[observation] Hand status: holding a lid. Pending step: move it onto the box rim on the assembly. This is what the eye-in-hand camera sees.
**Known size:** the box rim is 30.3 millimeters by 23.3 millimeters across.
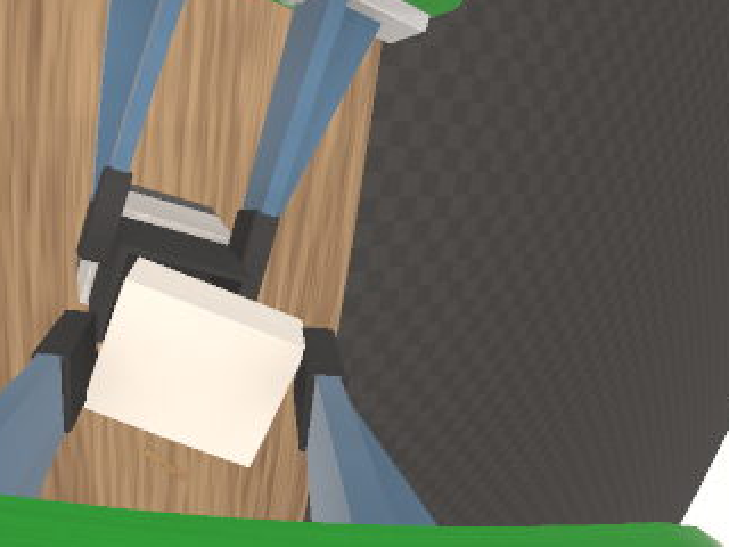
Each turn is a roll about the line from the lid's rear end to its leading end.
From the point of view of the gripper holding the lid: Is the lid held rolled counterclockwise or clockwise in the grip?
Clockwise

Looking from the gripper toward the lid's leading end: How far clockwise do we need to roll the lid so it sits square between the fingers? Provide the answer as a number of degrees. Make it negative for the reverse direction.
-18
